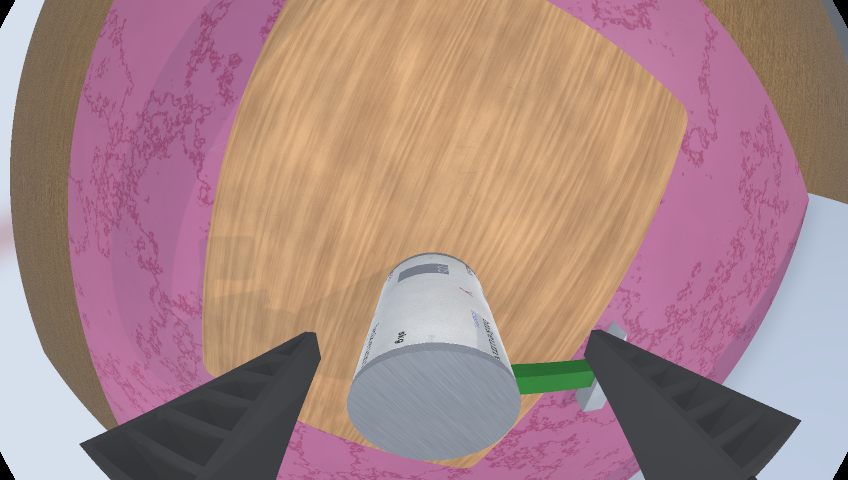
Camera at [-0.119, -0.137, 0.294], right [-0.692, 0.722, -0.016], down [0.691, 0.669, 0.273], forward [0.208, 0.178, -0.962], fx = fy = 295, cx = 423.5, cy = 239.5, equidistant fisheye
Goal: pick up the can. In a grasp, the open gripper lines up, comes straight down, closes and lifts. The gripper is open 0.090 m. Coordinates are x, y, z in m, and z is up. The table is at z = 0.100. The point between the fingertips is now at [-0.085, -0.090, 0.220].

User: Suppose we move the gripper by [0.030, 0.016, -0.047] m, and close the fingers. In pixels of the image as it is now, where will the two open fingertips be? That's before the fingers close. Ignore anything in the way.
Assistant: [341, 342] and [516, 344]

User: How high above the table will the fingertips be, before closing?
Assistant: 0.073 m

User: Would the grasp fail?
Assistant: No

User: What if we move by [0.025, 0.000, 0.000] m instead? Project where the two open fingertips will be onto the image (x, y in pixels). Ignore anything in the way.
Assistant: [285, 379] and [533, 387]

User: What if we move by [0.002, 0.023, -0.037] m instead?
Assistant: [381, 331] and [571, 327]
